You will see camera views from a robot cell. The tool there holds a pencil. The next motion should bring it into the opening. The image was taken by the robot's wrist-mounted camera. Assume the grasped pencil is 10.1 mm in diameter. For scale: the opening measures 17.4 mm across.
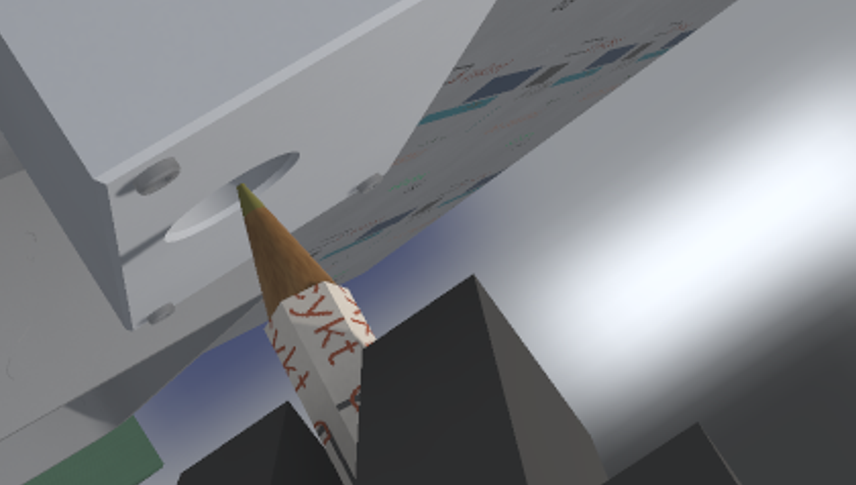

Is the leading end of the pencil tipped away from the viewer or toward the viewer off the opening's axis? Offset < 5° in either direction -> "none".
Away

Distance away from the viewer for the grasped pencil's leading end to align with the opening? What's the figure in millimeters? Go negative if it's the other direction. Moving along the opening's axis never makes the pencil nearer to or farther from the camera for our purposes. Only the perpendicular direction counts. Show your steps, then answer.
Leading end at [240, 186], opening at [232, 197]
Gap along the axis ≈ 0.3 mm
Pushed straight in, it lands at [239, 184]
Its miss has a component of 7.8 px toward the viewer
Scale that way ≈ 1.53 px/mm
Offset = 7.8 / 1.53 = 5.1 mm
So: 5.1

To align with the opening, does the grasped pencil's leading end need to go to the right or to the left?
Left

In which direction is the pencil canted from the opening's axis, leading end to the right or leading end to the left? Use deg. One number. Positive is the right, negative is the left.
4
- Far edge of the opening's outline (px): [239, 207]
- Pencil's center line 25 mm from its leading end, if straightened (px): [360, 369]
